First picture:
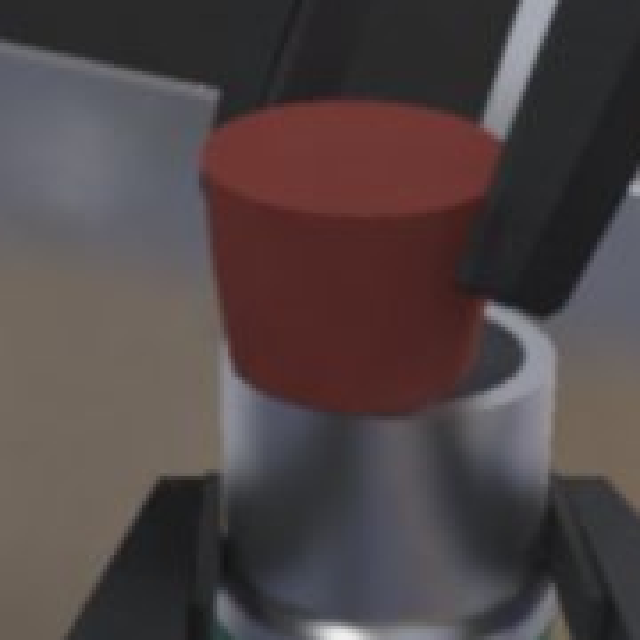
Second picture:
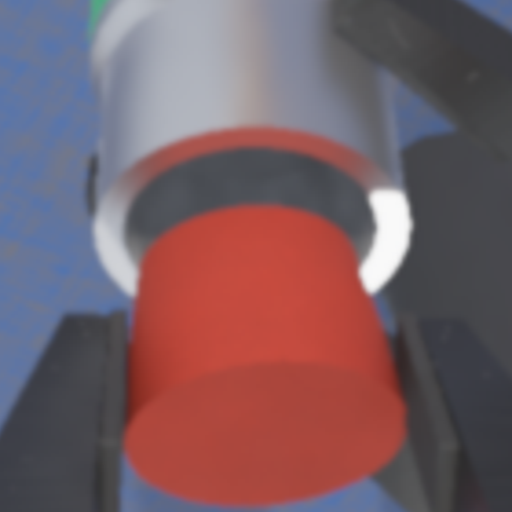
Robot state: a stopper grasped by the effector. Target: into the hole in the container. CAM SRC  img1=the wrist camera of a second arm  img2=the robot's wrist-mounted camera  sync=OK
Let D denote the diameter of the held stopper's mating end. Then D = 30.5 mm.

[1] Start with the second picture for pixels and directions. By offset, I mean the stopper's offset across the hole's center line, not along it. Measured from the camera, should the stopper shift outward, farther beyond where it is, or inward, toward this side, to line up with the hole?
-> Inward

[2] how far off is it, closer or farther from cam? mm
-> farther, 5.8 mm

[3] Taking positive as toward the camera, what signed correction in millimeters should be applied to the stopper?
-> +5.8 mm

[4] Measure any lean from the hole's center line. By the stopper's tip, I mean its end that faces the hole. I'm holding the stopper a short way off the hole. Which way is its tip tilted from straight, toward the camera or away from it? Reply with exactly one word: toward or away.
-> toward

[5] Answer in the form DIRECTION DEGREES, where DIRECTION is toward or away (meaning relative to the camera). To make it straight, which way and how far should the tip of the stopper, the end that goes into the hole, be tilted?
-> away 4

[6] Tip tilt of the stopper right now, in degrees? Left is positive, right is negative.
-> +4°

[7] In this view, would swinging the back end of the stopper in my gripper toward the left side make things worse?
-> No

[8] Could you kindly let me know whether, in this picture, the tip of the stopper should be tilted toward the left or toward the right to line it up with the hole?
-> The tip should be tilted toward the right.
